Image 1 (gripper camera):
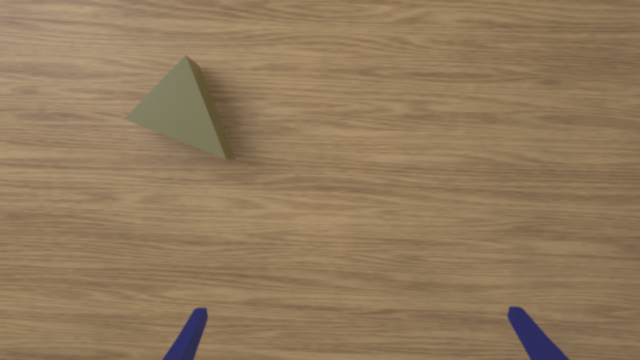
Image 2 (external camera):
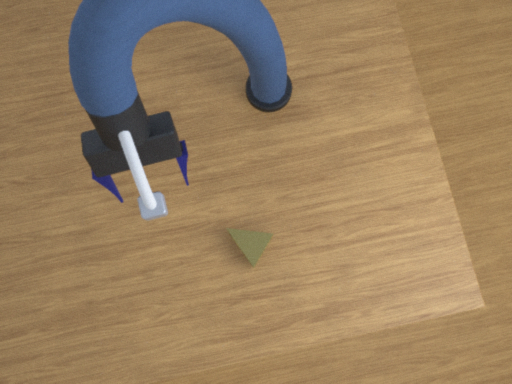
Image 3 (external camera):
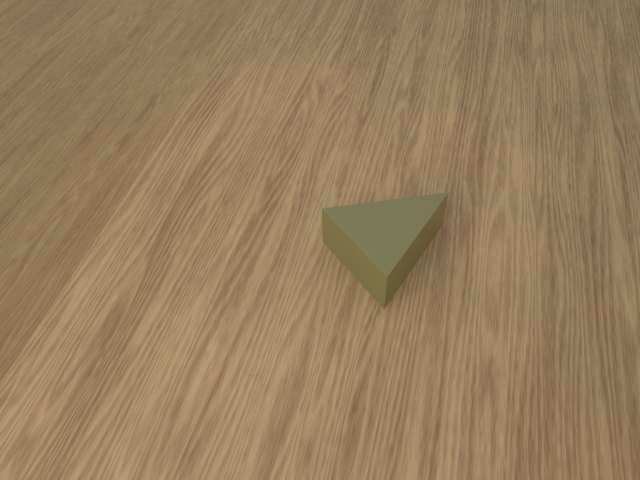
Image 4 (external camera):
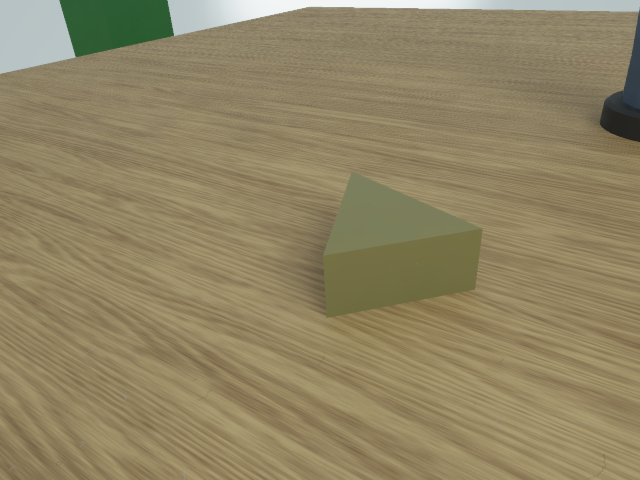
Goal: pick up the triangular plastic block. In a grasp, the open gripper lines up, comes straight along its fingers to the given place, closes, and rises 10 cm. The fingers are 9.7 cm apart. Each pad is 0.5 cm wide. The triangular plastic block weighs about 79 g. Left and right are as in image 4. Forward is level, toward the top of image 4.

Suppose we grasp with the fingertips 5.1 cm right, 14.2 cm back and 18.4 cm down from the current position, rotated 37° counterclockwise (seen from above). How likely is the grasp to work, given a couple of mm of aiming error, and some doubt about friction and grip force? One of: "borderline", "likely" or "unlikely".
likely
